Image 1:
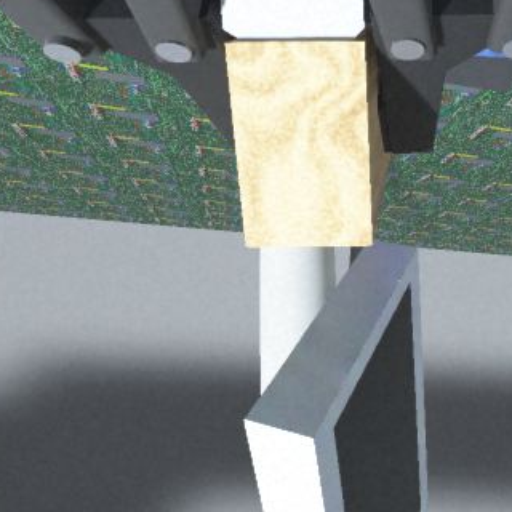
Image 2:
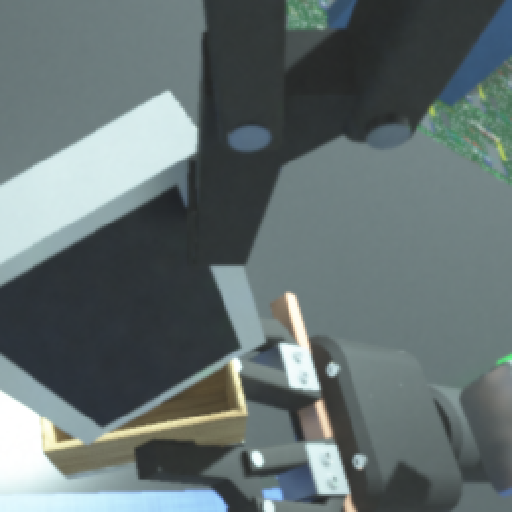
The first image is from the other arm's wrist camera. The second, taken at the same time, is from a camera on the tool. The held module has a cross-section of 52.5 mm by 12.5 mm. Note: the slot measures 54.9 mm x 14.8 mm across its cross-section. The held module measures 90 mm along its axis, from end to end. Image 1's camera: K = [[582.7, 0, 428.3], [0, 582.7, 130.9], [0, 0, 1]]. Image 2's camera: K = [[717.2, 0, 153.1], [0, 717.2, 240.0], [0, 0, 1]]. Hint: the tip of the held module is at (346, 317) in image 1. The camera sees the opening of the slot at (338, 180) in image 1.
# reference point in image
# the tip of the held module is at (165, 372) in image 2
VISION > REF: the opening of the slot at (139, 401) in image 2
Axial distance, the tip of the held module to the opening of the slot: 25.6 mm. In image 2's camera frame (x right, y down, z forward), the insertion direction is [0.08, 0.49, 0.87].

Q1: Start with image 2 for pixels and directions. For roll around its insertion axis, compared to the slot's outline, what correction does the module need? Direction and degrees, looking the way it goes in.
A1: Clockwise 17°
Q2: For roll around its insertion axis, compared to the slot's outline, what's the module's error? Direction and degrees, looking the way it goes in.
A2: Counterclockwise 17°
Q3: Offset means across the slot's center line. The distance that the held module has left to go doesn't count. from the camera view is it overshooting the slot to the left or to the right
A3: to the right
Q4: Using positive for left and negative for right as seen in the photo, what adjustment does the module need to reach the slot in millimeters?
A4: +9.0 mm
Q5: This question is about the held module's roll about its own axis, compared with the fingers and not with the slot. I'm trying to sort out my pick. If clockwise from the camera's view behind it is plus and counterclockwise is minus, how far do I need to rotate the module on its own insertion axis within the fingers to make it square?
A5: 27°
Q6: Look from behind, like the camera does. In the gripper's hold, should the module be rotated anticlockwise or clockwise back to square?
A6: It should be rotated clockwise by 27 degrees.
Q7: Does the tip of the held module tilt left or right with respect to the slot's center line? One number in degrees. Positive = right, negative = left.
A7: +9
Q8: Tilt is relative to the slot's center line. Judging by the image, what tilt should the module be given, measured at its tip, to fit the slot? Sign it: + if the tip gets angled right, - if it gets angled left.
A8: -9°
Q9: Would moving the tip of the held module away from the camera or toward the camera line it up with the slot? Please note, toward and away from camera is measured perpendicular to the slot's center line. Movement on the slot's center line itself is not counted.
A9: away
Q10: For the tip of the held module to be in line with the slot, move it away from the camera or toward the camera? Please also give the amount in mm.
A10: away, 2.7 mm
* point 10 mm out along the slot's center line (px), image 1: (340, 225)
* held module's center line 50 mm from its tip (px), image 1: (364, 484)
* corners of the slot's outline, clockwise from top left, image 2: (44, 393), (227, 360), (237, 409), (48, 443)
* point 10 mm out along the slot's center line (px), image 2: (136, 390)
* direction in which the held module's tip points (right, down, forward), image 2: [0.23, 0.44, 0.87]
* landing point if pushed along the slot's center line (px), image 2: (171, 401)
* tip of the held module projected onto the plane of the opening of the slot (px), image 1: (340, 197)
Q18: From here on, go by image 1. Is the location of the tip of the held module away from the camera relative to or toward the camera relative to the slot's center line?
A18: toward
